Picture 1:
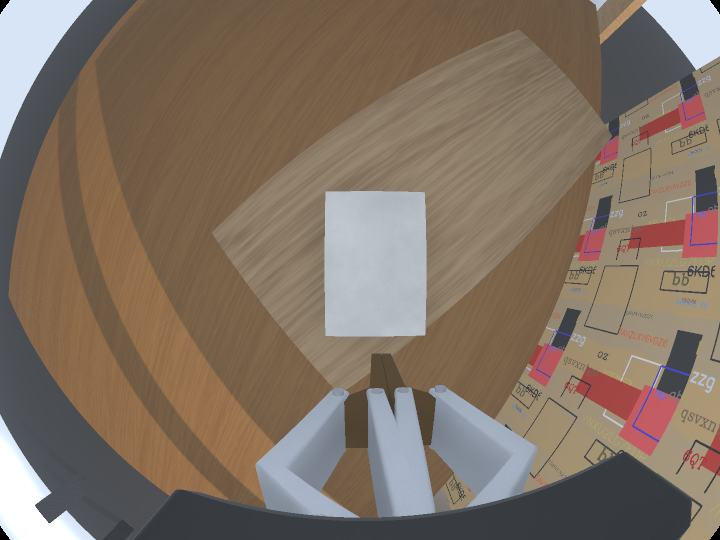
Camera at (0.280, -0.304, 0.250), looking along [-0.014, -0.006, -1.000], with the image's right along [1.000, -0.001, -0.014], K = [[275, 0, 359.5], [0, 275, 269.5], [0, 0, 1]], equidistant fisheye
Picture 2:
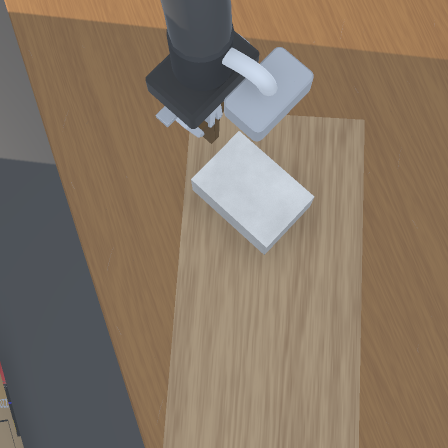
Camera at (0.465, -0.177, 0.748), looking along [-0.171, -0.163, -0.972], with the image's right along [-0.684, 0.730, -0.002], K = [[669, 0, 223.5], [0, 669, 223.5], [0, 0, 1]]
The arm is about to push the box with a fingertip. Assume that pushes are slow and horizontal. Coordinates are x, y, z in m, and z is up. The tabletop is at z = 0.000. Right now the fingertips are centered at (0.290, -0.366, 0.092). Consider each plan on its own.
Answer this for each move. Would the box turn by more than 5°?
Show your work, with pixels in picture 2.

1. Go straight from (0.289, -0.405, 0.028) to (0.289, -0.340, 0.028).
Center of mass: (251, 193)
Path: (184, 131) to (225, 168)
The line of the push goes through the center of mass.
That leaves almost no lever to turn it.
Answer: No.

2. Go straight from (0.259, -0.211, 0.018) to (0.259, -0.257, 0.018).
Center of mass: (251, 193)
Path: (328, 227) to (297, 200)
Looking along the push, its line passes 0.029 m right of the center of mass.
Pushing on the right turns it counterclockwise.
Answer: Yes.

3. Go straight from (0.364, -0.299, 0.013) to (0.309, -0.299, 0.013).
Center of mass: (251, 193)
Path: (207, 242) to (240, 208)
Looking along the push, its line passes 0.001 m right of the center of mass.
That leaves almost no lever to turn it.
Answer: No.

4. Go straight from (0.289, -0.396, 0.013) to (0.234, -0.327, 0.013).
Center of mass: (251, 193)
Path: (190, 141) to (266, 146)
Looking along the push, its line passes 0.060 m left of the center of mass.
Pushing on the left turns it clockwise.
Answer: Yes.

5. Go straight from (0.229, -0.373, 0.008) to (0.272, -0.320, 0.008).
Center of mass: (251, 193)
Path: (240, 120) to (248, 175)
The line of the push goes through the center of mass.
The fingertip meets that side 51° from head-on, so it slides along it, and the force ends up right of the center of mass.
That turns it counterclockwise.
Answer: Yes.
